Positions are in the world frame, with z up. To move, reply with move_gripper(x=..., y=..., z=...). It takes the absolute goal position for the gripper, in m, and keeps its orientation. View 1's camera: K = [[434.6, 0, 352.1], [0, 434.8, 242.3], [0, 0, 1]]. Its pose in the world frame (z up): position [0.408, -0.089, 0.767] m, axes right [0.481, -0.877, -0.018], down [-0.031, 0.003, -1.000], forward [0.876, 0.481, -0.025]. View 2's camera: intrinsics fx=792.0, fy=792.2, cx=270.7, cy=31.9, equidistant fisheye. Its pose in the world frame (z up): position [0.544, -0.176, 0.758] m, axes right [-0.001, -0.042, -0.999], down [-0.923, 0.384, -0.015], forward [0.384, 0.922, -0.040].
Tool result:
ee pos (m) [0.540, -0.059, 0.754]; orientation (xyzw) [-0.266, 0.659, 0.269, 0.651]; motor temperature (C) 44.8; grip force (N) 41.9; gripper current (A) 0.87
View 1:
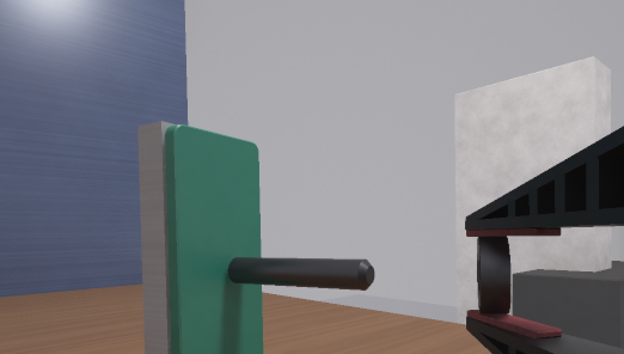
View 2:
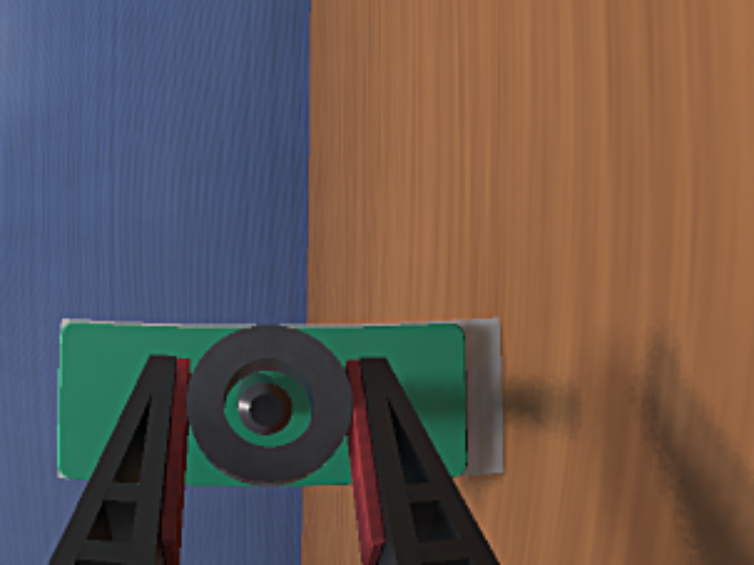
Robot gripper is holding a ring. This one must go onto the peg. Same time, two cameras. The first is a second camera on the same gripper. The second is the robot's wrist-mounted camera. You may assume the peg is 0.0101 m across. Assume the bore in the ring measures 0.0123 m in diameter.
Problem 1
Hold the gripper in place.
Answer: move_gripper(x=0.540, y=-0.059, z=0.754)
